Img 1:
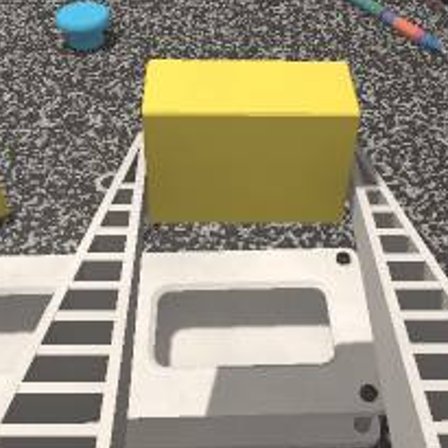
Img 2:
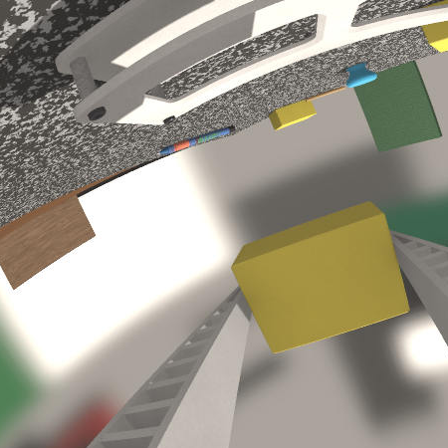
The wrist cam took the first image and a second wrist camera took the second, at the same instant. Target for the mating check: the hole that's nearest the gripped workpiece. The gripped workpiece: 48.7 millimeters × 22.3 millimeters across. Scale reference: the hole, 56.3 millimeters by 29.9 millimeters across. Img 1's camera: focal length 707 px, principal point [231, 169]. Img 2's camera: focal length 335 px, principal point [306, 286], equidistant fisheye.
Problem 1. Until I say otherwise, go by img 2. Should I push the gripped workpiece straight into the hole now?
Not yet. Swing the gripped workpiece's tail end 2° right, pivoting on its leading end. Shift the gripped workpiece 3.7 mm farther from the camera. Then push it straight in.
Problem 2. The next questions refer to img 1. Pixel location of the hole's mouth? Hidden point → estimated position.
[243, 322]
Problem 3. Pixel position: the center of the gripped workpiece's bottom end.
[244, 194]
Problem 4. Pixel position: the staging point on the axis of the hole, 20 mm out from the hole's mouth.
[243, 281]
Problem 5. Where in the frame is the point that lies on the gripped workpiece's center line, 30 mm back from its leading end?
[249, 99]
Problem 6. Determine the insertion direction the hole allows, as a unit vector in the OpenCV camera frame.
[0.01, 0.76, 0.65]
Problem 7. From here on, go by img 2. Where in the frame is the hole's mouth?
[234, 63]
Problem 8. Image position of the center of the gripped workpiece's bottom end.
[305, 230]
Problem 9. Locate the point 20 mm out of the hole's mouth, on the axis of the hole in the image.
[258, 117]
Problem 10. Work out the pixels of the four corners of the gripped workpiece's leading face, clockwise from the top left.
[243, 245], [369, 201], [382, 213], [231, 265]
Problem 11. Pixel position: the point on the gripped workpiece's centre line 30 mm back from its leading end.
[334, 308]
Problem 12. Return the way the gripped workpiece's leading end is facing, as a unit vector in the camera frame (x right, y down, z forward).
[-0.34, -0.86, -0.39]
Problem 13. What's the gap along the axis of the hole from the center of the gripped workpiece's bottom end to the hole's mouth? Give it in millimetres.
59.0 mm
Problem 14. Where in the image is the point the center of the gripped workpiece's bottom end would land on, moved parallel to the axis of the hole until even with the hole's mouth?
[231, 61]
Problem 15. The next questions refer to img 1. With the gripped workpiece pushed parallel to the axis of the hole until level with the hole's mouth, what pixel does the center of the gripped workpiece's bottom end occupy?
[244, 332]
